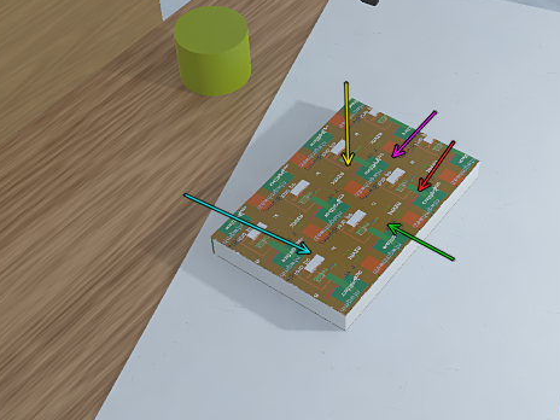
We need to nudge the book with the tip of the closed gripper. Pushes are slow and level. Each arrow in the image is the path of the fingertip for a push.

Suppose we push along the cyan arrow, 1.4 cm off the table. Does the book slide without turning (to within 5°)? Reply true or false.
false
